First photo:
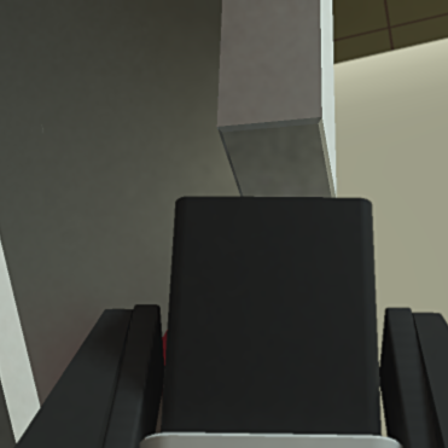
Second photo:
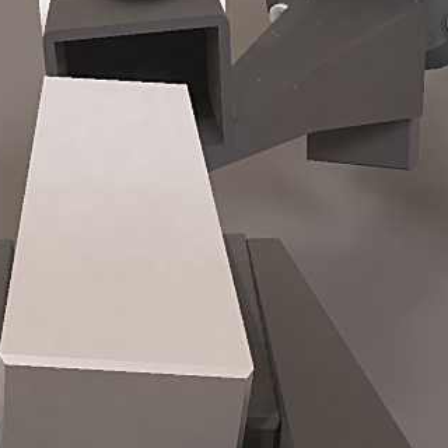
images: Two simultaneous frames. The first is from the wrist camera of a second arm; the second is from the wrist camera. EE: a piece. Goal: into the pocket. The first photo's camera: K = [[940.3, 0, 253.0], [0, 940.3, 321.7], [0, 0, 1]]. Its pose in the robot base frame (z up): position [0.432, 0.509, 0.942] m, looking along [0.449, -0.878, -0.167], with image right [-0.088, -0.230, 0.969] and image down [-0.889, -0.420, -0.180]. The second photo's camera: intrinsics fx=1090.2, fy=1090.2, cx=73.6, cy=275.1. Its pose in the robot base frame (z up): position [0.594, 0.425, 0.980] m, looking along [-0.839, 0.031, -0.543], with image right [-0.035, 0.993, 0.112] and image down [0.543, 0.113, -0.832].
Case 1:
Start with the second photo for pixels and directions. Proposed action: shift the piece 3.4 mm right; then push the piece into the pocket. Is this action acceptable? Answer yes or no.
No. Turn the piece 9 deg counterclockwise, as seen from its back end. Then make that move, and guide it straight in.

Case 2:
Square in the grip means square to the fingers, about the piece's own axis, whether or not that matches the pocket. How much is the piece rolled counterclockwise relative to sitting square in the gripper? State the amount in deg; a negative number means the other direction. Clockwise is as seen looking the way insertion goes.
-5
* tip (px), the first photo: (280, 168)
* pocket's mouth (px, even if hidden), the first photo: (272, 258)
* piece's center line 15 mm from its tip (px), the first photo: (281, 54)
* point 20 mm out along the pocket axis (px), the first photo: (274, 88)
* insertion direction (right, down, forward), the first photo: [-0.02, 0.90, -0.43]
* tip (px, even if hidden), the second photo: (111, 126)
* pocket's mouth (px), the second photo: (140, 94)
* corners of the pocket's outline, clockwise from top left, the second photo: (53, 41), (218, 25), (223, 144), (67, 158)
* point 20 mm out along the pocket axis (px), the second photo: (146, 154)
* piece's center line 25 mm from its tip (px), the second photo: (114, 222)
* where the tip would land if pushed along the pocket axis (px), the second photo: (110, 91)
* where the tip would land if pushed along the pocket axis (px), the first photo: (279, 275)
